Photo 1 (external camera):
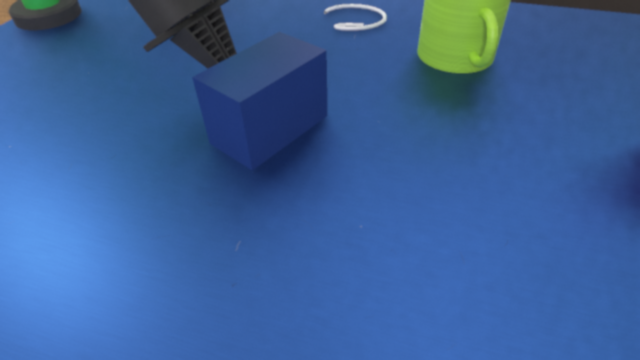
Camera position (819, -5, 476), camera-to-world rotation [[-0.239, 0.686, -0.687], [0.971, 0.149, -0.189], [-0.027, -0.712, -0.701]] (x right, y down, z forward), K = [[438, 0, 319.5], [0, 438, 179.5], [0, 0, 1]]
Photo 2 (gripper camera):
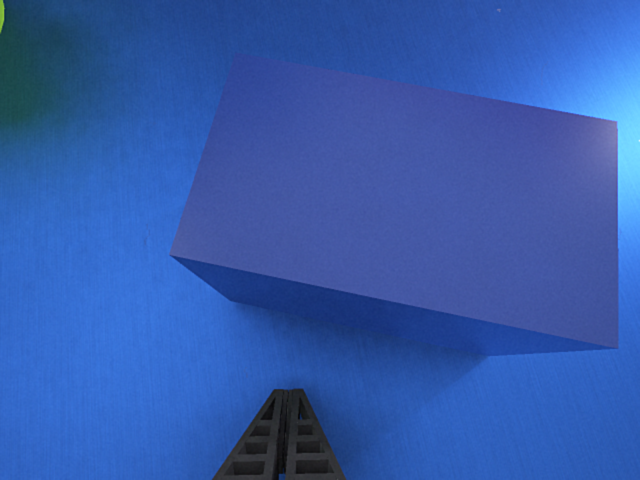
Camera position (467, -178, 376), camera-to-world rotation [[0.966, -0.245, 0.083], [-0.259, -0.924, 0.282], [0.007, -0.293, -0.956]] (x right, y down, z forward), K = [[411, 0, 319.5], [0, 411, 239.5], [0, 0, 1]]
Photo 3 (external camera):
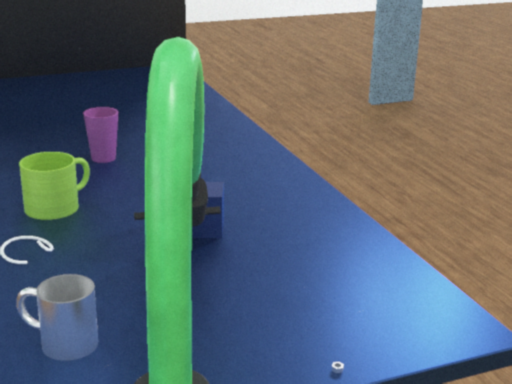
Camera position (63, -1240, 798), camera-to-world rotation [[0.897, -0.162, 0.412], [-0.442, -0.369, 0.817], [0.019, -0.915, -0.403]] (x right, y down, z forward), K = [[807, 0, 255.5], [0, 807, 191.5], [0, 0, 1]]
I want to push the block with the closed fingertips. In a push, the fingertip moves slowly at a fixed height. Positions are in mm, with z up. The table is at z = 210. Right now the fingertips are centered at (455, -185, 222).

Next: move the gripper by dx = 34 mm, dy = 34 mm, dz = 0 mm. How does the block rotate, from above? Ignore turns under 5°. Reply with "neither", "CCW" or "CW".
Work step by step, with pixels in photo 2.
The push goes from (288, 396) to (355, 278).
In photo 2, it goes mostly up.
The center of mass is at (383, 229). Projected to the push's height, it's at (373, 249).
The push's line passes through the center of mass.
Pushing up, through the center of mass, slides it with almost no turn.
Answer: neither
